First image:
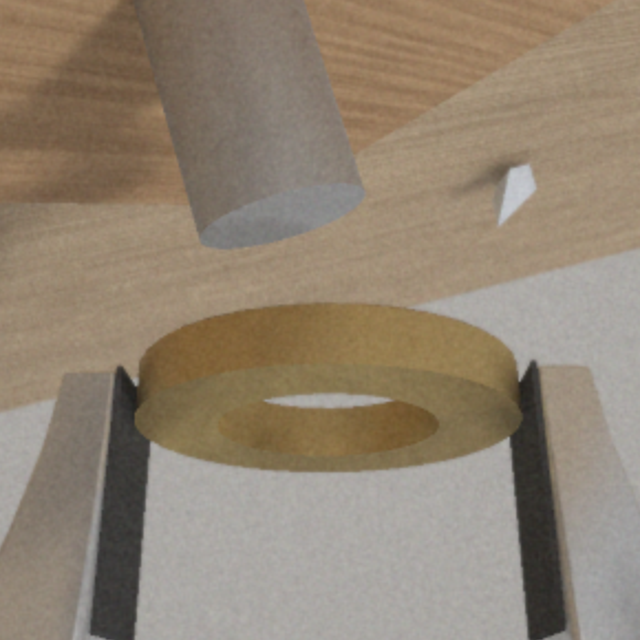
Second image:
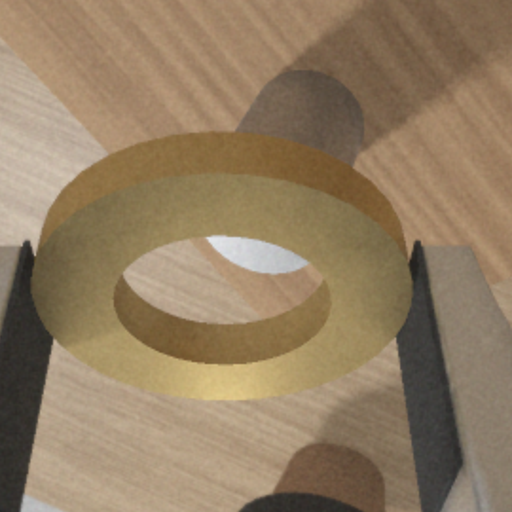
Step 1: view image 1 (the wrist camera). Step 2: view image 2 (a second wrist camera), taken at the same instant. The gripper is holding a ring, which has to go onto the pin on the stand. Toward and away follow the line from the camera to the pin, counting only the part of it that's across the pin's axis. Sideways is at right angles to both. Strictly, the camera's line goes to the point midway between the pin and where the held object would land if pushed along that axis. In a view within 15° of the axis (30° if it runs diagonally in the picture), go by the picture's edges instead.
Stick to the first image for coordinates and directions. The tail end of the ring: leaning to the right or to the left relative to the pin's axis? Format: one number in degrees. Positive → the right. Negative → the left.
-15.5
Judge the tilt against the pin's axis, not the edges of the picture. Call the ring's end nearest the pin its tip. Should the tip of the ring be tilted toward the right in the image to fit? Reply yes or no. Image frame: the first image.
no
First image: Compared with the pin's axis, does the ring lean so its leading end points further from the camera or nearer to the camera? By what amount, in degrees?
14.8° further
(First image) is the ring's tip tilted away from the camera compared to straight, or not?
yes
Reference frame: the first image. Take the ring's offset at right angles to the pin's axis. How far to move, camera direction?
5 mm toward the camera.
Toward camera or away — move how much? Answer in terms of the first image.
5 mm toward the camera.
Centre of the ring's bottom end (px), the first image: (328, 375)
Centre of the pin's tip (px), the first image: (283, 218)
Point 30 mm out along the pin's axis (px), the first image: (355, 460)
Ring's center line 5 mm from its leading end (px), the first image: (328, 415)
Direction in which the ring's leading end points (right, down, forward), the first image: [-0.01, -0.90, 0.44]
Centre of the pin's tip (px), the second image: (261, 217)
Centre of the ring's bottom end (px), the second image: (223, 264)
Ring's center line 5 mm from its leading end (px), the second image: (222, 296)
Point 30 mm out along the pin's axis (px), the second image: (195, 350)
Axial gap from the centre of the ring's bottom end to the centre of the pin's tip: 19 mm
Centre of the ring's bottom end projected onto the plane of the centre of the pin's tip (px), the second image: (263, 187)
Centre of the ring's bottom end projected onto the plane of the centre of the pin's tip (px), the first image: (284, 229)
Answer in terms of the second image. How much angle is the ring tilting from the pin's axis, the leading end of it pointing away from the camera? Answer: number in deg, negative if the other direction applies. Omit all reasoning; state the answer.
-7.8
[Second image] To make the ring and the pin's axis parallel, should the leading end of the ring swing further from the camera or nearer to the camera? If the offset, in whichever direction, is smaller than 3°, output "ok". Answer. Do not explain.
Further
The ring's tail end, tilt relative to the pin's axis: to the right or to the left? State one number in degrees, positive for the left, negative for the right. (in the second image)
-19.9
